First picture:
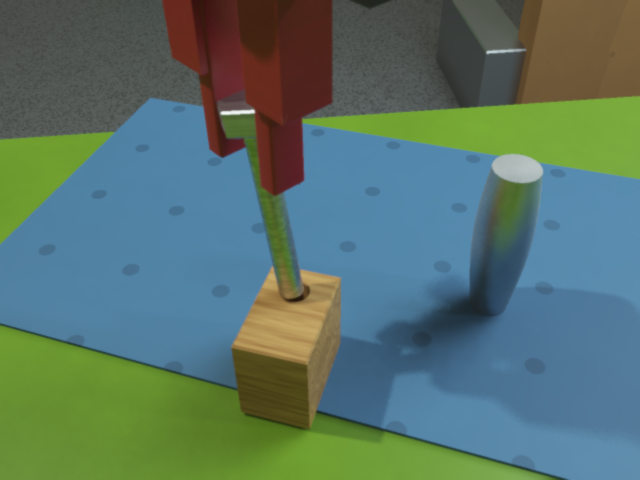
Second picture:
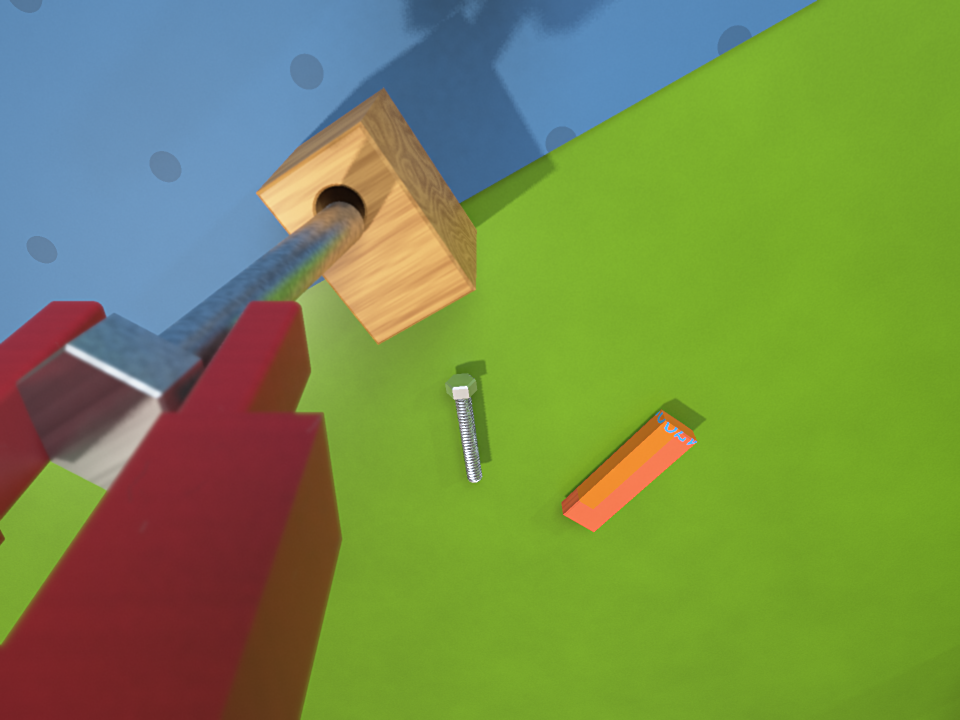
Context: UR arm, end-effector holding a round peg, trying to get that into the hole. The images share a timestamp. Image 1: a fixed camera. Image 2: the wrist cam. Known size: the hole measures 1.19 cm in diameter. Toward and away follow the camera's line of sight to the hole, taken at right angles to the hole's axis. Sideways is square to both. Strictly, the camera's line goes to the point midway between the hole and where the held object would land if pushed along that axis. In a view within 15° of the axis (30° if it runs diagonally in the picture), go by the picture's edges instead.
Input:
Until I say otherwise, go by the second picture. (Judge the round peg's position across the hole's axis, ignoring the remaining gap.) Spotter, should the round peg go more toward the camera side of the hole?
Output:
Yes
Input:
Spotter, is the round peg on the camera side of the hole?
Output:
No
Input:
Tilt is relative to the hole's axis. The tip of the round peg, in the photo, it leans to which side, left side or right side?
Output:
right
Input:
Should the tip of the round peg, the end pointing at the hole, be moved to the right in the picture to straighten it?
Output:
No
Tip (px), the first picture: (291, 291)
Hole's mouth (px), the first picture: (294, 290)
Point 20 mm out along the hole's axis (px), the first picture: (292, 256)
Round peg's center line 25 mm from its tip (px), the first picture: (280, 240)
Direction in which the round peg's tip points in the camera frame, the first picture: [0.15, 0.84, 0.52]
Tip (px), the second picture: (343, 223)
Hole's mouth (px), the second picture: (339, 210)
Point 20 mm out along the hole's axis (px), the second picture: (323, 241)
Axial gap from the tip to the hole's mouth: 2.2 mm
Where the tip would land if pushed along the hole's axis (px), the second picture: (344, 220)
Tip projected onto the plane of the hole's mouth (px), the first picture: (291, 294)
